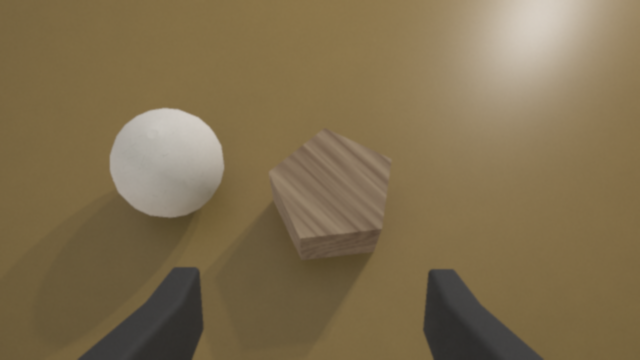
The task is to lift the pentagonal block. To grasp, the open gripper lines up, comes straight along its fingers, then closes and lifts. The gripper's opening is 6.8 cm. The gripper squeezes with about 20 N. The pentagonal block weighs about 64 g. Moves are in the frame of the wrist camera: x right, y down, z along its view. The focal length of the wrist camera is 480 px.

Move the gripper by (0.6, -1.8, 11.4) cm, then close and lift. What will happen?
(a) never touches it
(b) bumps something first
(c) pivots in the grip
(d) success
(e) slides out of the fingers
d
